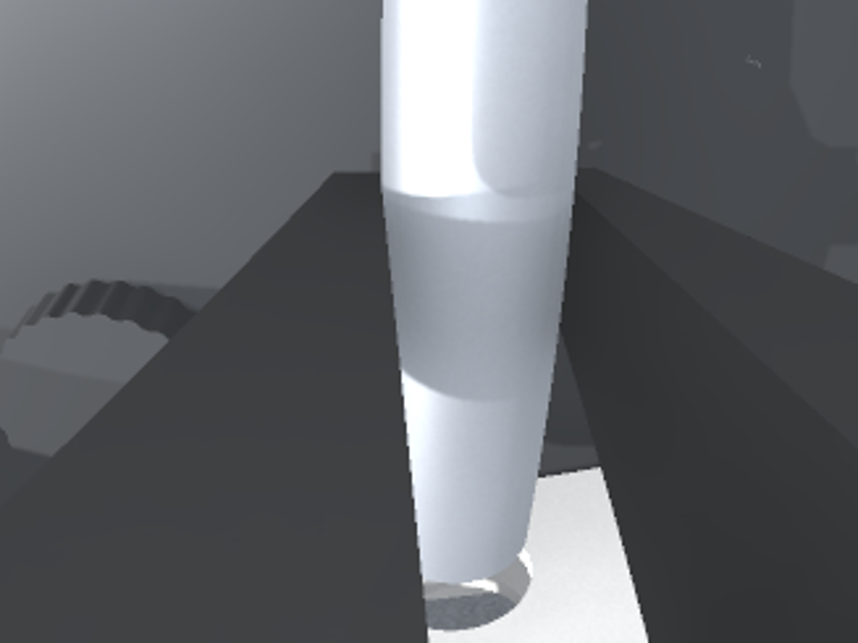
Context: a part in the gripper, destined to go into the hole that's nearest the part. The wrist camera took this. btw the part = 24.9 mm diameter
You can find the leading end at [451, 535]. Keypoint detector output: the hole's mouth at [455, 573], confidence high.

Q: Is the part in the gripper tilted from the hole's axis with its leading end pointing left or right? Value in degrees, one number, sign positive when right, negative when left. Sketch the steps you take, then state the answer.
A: Leading end at [451, 535]
50 mm back along its center line: [471, 289]
If it were straight, that would be at [431, 289]
The difference has a component of 39.7 px right
At about 7.35 px/mm, that's 39.7 / 7.35 = 5.4 mm
Its rear end leans asin(5.4 / 50) = 6° that way, so its leading end points left
Answer: -6

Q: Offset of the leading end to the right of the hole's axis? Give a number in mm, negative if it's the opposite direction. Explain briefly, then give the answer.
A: Leading end at [451, 535], hole at [455, 573]
Gap along the axis ≈ 11.6 mm
Pushed straight in, it lands at [454, 576]
Its miss has a component of 0.7 px left
Scale that way ≈ 5.73 px/mm
Offset = 0.7 / 5.73 = 0.1 mm
Answer: -0.1

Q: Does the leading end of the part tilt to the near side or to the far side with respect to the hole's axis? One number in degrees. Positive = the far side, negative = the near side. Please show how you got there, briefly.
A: Leading end at [451, 535]
50 mm back along its center line: [471, 289]
If it were straight, that would be at [431, 289]
The difference has a component of 1.8 px to the near side
At about 3.61 px/mm, that's 1.8 / 3.61 = 0.5 mm
Its rear end leans asin(0.5 / 50) = 1° that way, so its leading end points to the far side
Answer: +1

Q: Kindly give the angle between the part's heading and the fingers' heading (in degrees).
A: 90

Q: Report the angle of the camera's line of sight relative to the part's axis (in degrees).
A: 42

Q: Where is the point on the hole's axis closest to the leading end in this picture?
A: [452, 532]
